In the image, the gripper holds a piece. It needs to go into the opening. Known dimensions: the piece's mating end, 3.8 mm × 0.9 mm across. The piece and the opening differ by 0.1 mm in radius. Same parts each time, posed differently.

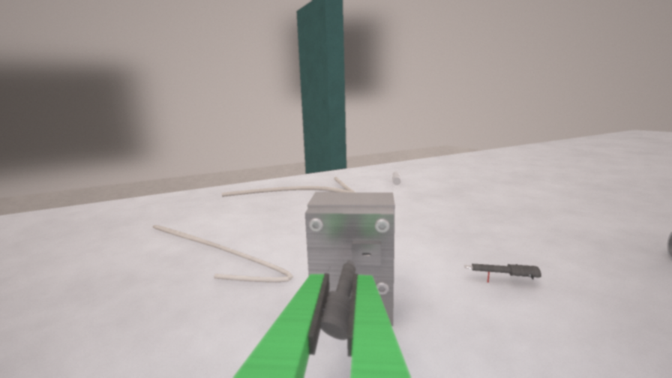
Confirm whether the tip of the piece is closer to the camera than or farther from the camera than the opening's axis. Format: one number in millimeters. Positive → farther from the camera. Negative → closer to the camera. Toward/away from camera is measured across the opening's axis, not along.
3.2
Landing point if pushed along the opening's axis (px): [351, 258]
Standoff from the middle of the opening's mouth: 3.2 mm

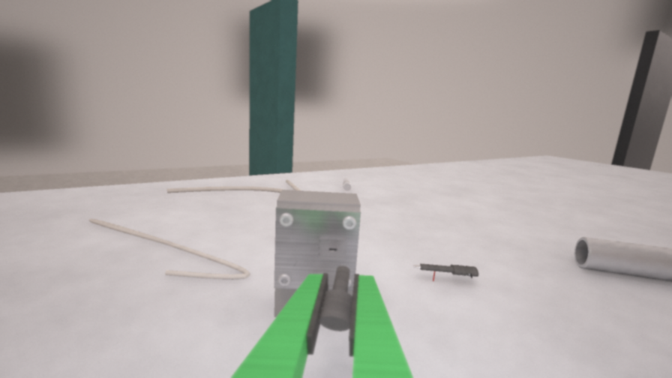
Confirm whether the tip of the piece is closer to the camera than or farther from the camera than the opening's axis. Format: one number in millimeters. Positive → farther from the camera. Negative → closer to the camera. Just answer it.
3.5
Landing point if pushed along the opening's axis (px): [342, 255]
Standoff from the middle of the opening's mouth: 11.2 mm

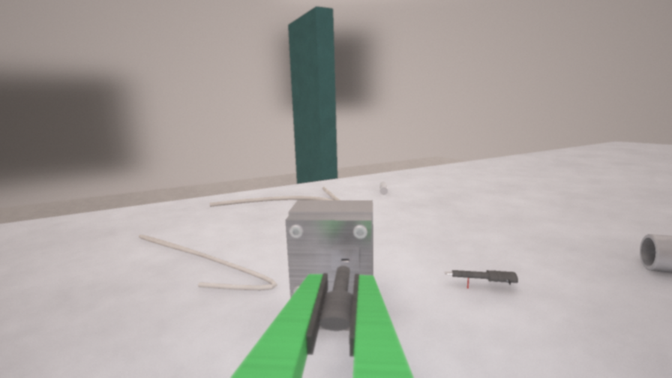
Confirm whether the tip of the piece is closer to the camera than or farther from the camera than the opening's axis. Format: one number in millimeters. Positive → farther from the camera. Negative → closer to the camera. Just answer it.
0.1
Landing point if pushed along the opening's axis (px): [345, 260]
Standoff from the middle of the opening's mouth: 5.4 mm

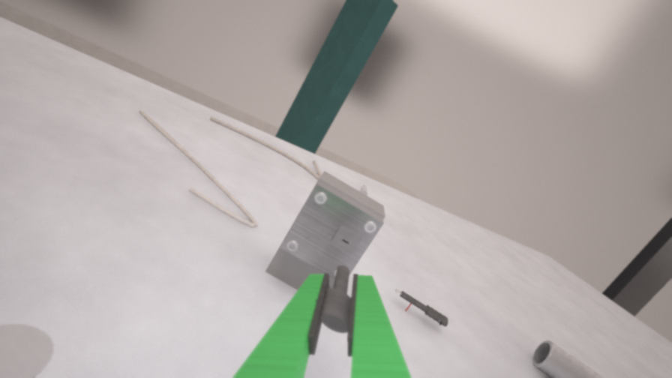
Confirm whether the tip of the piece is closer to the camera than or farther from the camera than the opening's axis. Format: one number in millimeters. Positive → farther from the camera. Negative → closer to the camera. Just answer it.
0.5
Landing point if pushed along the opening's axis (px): [347, 242]
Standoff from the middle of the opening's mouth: 27.3 mm

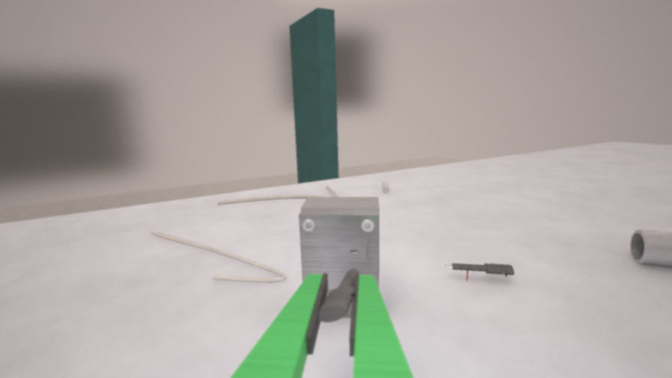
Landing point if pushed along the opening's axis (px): [356, 251]
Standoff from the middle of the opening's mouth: 20.5 mm

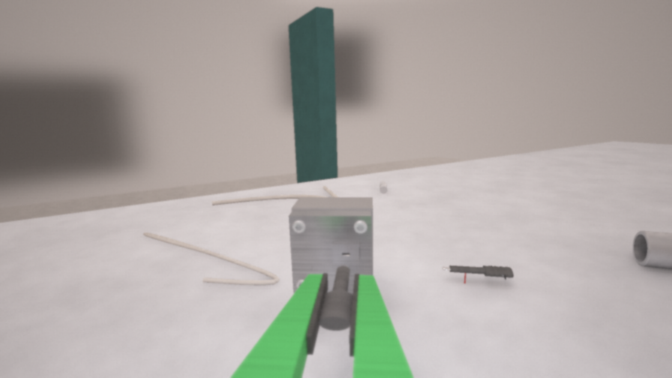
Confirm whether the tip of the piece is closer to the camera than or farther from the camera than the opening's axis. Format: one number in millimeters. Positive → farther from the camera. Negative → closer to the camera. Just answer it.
0.0
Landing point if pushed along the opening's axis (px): [346, 254]
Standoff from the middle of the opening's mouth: 12.6 mm

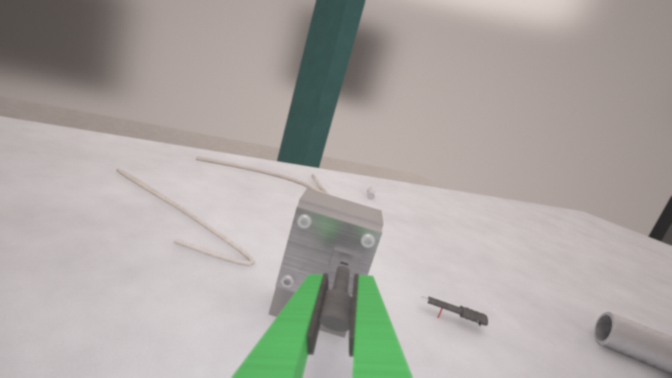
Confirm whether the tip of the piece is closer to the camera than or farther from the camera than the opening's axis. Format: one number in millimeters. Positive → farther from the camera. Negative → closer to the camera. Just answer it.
0.1
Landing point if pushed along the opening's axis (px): [344, 263]
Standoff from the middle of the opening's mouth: 1.4 mm

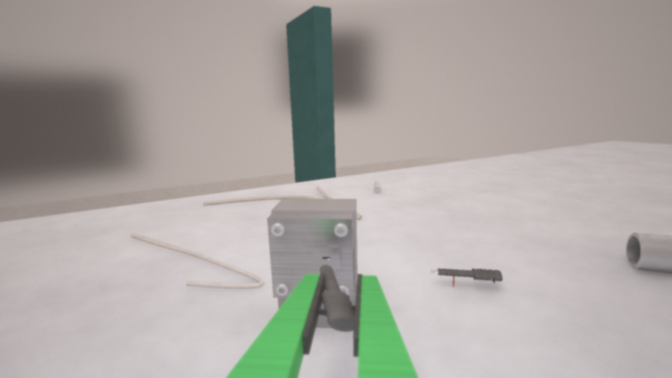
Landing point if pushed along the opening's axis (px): [326, 258]
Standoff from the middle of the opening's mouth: 6.7 mm
